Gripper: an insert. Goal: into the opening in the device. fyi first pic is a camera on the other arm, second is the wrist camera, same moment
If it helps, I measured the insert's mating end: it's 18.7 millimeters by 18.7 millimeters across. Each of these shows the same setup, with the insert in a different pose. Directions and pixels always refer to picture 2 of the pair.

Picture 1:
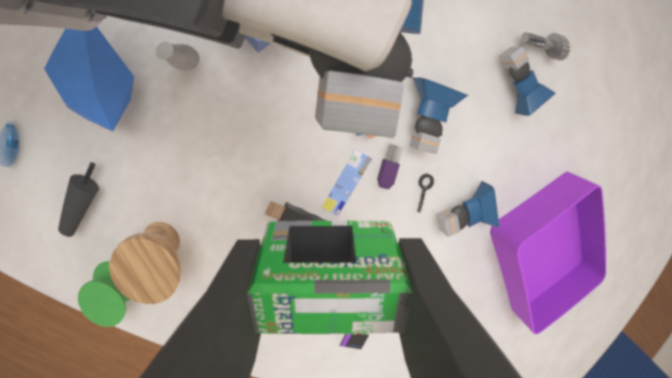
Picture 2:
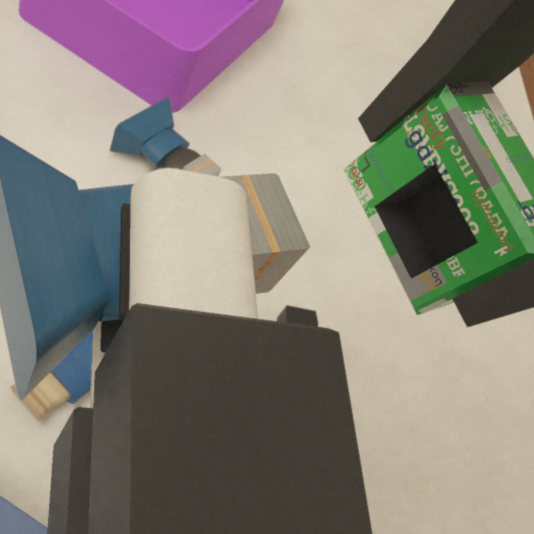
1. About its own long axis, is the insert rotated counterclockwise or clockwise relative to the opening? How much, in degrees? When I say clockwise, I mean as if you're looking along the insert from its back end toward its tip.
Counterclockwise, 7.0°
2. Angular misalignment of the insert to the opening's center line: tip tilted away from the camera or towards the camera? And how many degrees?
Towards, 8.1°
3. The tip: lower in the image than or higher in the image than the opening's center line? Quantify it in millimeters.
Higher, 4.8 mm
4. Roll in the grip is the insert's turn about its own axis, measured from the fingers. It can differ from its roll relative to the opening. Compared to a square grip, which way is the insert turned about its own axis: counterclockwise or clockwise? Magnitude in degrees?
0.0°
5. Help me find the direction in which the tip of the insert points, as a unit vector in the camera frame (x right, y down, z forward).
[0.92, -0.11, 0.37]

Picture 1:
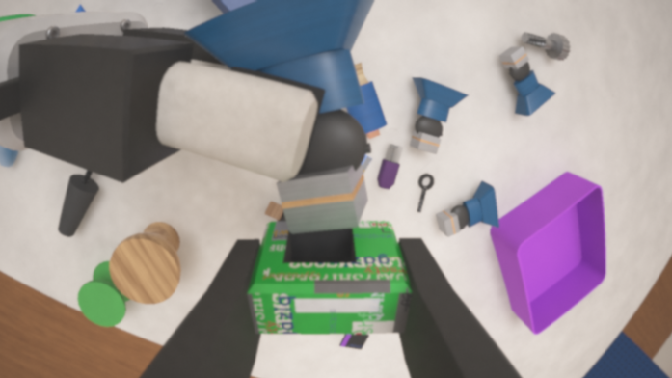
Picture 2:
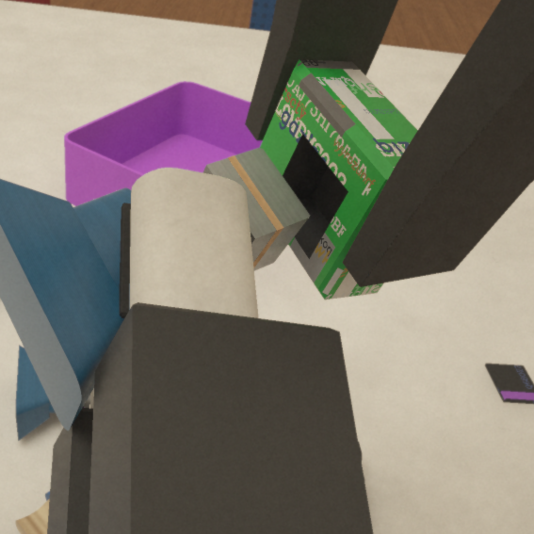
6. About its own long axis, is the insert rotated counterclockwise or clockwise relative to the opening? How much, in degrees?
Clockwise, 13.3°
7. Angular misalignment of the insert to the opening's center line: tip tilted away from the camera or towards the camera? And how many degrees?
Away, 2.4°
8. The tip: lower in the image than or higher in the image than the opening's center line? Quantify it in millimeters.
Lower, 1.5 mm
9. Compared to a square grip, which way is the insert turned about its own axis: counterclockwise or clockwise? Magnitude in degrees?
Counterclockwise, 0.2°
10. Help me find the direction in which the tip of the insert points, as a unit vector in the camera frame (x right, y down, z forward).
[0.86, -0.33, 0.39]

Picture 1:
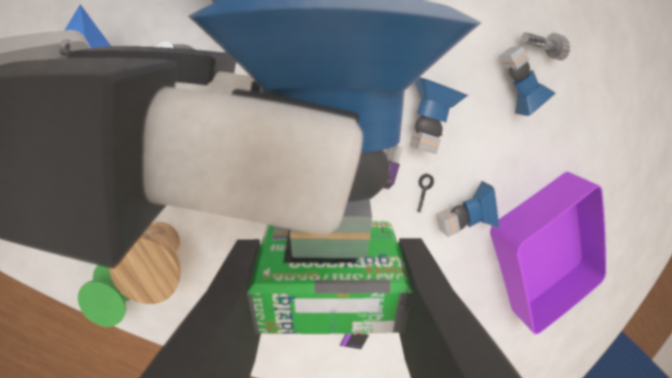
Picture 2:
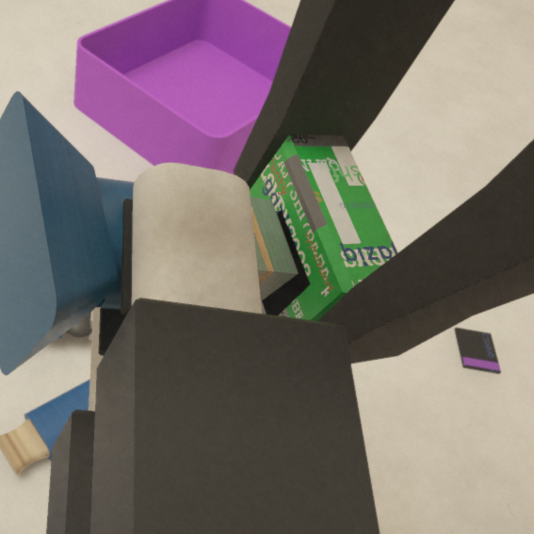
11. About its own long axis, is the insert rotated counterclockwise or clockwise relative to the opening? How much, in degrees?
0.0°
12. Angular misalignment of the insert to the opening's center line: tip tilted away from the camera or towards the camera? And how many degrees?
Away, 10.8°
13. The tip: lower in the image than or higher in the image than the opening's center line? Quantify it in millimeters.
Higher, 2.3 mm
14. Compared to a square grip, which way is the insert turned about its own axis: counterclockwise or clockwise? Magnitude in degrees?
Counterclockwise, 0.3°
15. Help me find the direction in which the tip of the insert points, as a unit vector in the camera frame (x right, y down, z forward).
[0.84, 0.08, 0.53]

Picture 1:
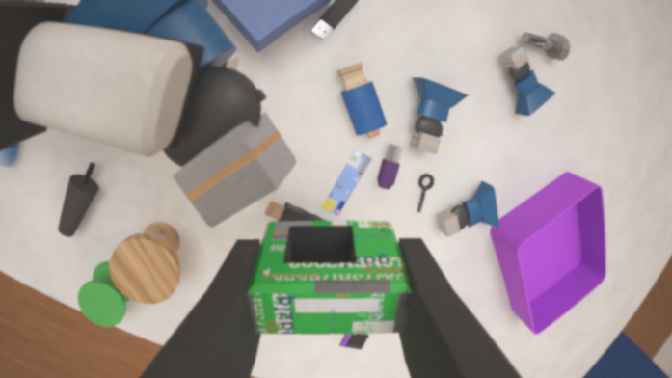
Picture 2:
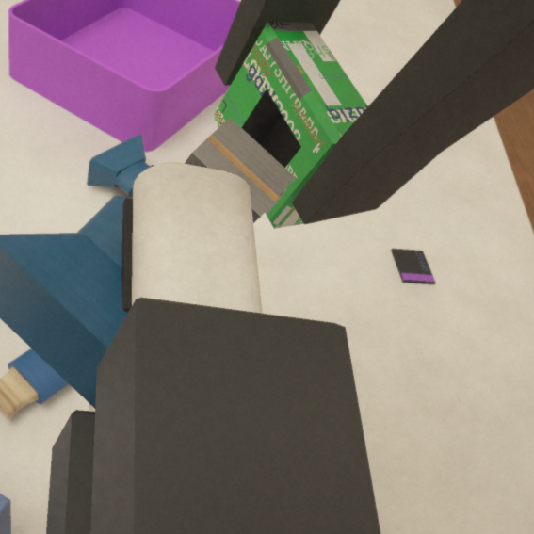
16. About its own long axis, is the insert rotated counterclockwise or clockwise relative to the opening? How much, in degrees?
Clockwise, 7.1°
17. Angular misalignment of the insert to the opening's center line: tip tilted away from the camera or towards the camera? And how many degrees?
Away, 13.2°
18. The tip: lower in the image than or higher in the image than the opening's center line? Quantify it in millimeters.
Lower, 5.6 mm
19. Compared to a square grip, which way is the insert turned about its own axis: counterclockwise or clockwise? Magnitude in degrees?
Clockwise, 6.6°
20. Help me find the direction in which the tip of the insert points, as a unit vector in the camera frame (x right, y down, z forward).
[0.60, -0.62, 0.51]
